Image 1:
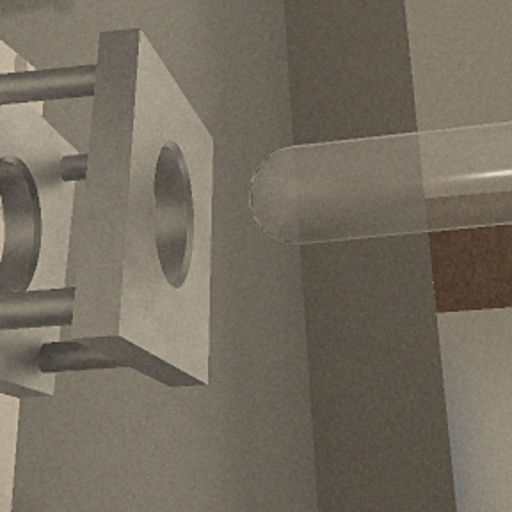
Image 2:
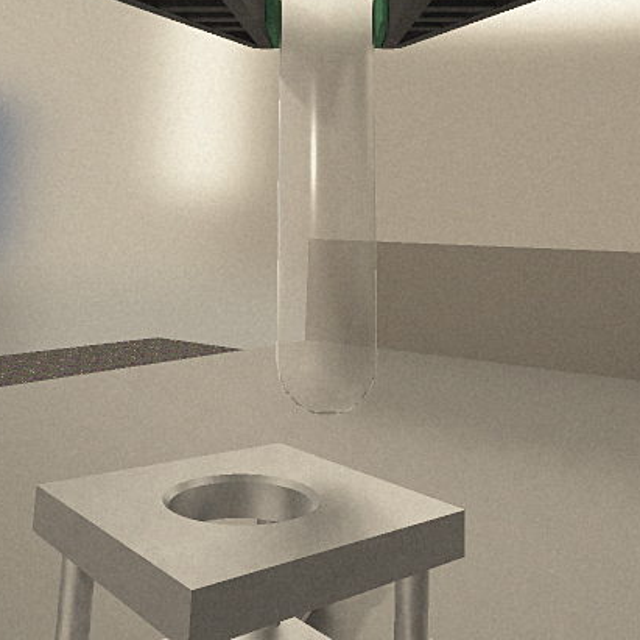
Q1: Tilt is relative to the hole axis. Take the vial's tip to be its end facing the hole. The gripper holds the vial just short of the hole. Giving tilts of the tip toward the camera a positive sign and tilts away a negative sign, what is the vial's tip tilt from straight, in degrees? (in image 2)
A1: -2°

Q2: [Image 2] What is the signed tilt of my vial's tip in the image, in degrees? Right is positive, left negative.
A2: 2°

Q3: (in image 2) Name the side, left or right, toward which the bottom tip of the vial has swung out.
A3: right

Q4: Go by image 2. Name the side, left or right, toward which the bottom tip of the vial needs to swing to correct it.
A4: left

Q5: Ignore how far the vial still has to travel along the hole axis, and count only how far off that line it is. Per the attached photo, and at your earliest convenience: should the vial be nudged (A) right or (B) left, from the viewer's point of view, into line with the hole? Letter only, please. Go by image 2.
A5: B

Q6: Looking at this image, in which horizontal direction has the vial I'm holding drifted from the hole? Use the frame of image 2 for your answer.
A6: To the right.

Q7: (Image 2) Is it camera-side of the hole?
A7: No.

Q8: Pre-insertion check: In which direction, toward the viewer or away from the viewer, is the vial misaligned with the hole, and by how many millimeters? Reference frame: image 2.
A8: Away from the viewer, 23.2 mm

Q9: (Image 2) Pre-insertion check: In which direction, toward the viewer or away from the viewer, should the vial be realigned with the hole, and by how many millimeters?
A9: Toward the viewer, 23.2 mm
